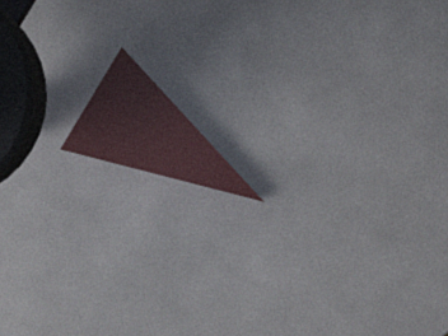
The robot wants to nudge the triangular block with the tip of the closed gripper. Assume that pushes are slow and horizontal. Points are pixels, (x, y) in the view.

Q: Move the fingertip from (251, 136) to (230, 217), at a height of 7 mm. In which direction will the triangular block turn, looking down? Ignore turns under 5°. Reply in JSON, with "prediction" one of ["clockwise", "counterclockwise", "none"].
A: {"prediction": "clockwise"}

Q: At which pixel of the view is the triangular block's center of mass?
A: (149, 133)
